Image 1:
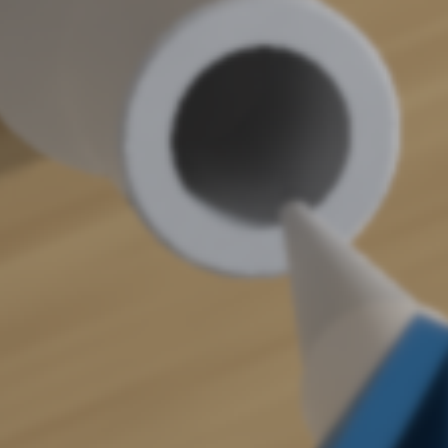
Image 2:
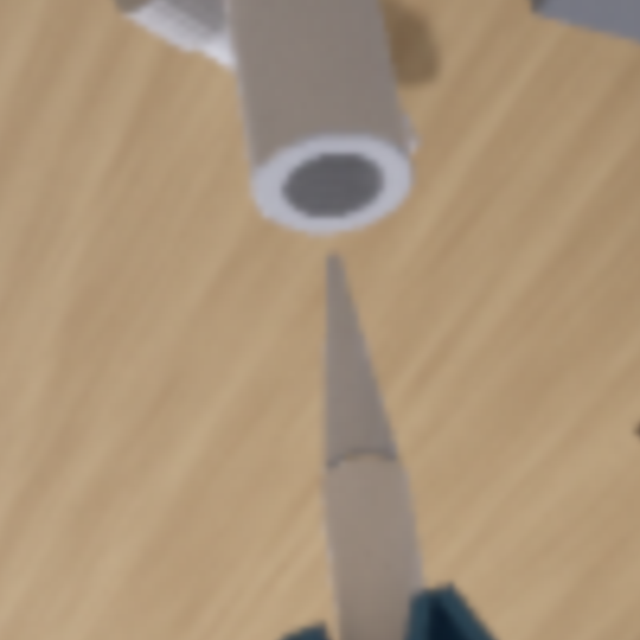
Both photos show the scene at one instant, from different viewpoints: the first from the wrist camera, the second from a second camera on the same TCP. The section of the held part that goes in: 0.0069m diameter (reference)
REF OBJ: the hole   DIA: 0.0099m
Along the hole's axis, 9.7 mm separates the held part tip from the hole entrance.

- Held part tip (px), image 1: [294, 214]
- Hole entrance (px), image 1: [261, 137]
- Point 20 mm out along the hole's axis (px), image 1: [339, 212]
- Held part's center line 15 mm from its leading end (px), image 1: [345, 308]
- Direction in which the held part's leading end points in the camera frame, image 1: [-0.19, -0.11, 0.98]
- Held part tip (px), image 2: [333, 258]
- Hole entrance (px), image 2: [334, 186]
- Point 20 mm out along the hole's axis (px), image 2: [365, 358]
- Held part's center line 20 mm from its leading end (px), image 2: [357, 431]
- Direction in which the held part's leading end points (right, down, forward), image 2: [-0.17, -0.80, 0.57]
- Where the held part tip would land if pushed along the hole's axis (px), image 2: [319, 176]
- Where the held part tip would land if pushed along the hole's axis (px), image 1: [258, 177]
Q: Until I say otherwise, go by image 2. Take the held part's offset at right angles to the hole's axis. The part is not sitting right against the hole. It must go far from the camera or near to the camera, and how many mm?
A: Far from the camera, by 1.8 mm.
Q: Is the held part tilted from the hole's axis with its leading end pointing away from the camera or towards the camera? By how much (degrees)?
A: 5° away
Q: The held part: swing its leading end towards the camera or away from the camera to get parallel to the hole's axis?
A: Towards
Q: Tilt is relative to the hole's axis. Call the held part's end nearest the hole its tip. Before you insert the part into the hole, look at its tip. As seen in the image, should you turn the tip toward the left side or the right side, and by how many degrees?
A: The left side, 2 degrees
